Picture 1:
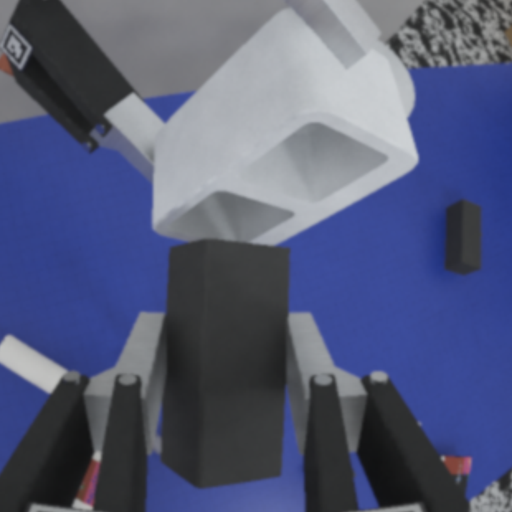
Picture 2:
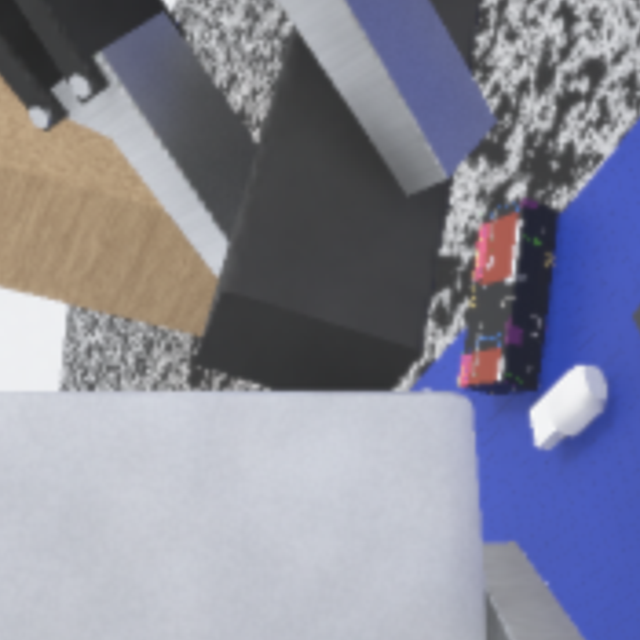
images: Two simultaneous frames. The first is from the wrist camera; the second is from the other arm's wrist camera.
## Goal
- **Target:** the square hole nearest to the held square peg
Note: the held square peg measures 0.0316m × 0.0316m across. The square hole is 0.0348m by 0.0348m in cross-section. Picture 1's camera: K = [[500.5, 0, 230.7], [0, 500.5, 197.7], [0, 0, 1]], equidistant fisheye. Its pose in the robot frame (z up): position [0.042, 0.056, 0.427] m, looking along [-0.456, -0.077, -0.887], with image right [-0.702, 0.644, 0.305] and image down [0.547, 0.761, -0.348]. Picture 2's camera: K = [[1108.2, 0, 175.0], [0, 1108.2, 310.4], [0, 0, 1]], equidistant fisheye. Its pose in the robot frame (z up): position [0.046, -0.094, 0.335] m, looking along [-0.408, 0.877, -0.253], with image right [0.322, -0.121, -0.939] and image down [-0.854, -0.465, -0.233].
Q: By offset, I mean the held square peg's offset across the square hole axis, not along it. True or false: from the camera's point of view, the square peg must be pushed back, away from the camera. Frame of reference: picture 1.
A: True
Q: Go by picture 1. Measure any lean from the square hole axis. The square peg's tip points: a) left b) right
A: b
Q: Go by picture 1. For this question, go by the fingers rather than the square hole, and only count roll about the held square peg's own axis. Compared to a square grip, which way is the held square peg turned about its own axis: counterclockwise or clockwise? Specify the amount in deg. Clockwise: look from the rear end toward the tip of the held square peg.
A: clockwise, 29 deg
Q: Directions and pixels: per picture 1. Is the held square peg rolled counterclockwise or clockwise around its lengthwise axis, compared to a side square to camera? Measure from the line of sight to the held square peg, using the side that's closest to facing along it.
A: clockwise
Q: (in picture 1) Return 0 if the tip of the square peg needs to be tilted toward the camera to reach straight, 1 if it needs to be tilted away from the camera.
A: 1
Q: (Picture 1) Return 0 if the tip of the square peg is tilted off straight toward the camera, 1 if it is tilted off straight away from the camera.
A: 0
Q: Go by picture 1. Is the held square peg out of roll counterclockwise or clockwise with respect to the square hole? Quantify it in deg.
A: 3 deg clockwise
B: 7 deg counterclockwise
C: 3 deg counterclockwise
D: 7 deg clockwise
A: B
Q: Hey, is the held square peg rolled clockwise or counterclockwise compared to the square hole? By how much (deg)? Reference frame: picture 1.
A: counterclockwise, 7 deg
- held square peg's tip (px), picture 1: (227, 247)
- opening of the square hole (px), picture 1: (230, 221)
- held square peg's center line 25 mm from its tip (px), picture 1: (225, 321)
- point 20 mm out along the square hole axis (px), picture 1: (233, 274)
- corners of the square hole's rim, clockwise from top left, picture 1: (163, 229), (217, 188), (299, 213), (239, 247)
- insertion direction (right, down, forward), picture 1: [-0.05, -0.88, 0.47]
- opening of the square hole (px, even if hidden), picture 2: (307, 428)
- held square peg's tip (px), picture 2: (301, 359)
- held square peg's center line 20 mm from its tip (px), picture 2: (327, 252)
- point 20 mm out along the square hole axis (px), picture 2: (302, 310)
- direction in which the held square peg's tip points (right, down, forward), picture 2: [-0.27, 0.87, -0.41]
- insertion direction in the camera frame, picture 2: [0.00, 0.94, -0.35]
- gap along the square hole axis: 10.8 mm
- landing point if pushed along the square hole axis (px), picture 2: (303, 424)
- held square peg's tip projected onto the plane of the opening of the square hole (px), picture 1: (226, 219)
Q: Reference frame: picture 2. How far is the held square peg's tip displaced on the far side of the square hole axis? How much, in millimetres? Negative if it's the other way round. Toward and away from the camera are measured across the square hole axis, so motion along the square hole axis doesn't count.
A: -2.3
